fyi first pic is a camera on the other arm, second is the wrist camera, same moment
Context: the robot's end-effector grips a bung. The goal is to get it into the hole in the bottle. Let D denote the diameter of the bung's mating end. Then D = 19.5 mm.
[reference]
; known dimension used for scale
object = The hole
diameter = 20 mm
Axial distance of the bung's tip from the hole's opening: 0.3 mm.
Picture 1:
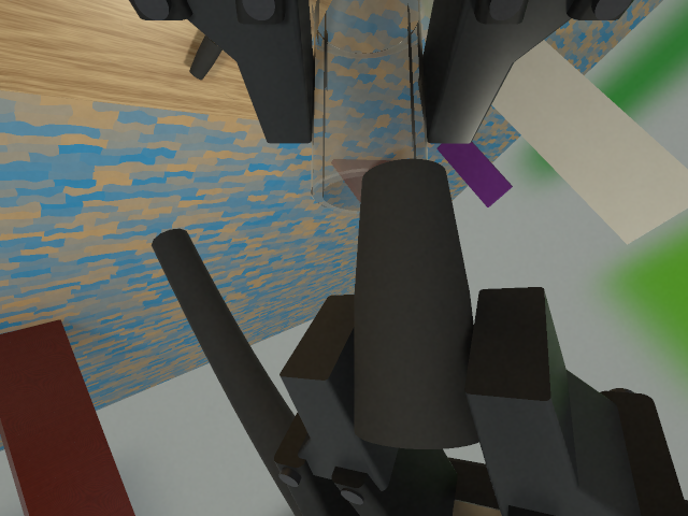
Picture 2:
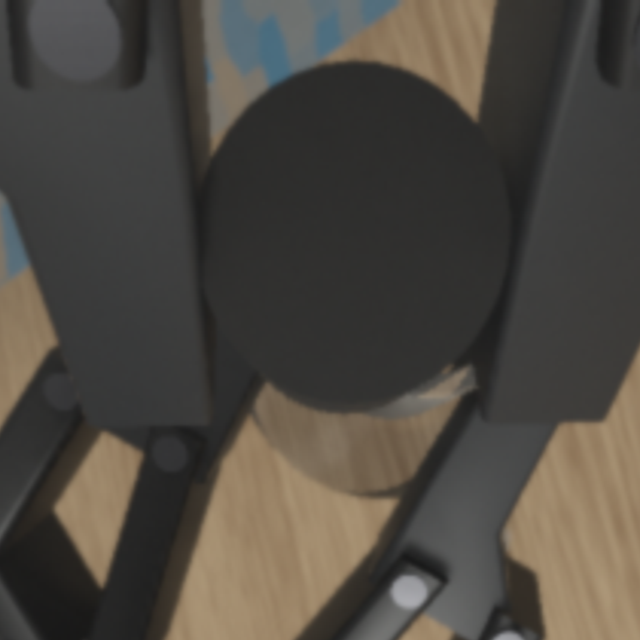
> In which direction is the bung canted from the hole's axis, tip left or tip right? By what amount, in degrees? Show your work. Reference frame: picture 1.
Tip at (403, 178)
30 mm back along its center line: (413, 344)
If it were straight, that would be at (409, 344)
The difference has a component of 4.0 px right
At about 6.02 px/mm, that's 4.0 / 6.02 = 0.7 mm
Its back end leans asin(0.7 / 30) = 1° that way, so its tip points left
So: 1° left

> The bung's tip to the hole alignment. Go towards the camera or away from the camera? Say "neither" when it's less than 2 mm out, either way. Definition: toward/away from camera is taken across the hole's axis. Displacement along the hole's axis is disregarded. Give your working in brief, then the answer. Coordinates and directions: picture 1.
Tip at (403, 178), hole at (369, 195)
Gap along the axis ≈ 0.3 mm
Pushed straight in, it lands at (403, 176)
Its miss has a component of 17.4 px towards the camera
Scale that way ≈ 1.98 px/mm
Offset = 17.4 / 1.98 = 8.8 mm
So: away
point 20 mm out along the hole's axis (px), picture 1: (371, 290)
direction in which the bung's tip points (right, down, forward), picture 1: [-0.02, -0.98, 0.21]
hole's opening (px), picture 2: (431, 274)
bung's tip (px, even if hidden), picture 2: (339, 330)
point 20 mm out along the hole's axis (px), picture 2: (460, 231)
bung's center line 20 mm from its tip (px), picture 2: (344, 298)
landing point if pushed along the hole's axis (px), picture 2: (339, 330)

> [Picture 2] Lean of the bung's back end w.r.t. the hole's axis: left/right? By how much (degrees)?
1° left
